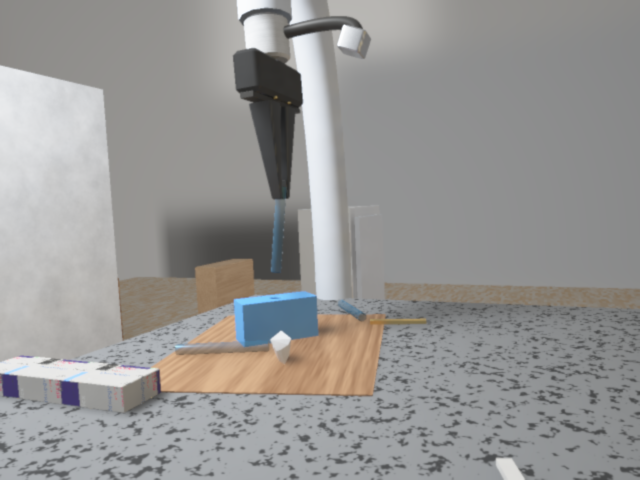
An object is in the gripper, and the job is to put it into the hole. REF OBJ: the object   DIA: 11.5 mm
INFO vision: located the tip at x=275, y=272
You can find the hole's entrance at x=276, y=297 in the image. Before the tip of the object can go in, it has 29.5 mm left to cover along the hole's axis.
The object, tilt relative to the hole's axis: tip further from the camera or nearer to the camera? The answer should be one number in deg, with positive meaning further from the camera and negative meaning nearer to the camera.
-1
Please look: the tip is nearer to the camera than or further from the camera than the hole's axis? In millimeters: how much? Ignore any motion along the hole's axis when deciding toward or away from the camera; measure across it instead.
Unclear from this view: somewhere between 19.0 mm nearer and 7.0 mm further. I'd look again from closer, or from another side.
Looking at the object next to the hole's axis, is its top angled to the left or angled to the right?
Right
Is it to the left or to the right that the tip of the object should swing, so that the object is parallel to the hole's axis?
Right
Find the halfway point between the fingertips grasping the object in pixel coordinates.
x=281, y=199
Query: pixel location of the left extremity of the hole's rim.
x=270, y=298
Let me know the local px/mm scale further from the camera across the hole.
0.2
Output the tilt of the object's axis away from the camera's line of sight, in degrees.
84°
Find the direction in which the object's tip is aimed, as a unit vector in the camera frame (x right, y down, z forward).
[-0.07, 1.00, 0.06]
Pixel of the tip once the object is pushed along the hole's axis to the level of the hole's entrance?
x=277, y=297
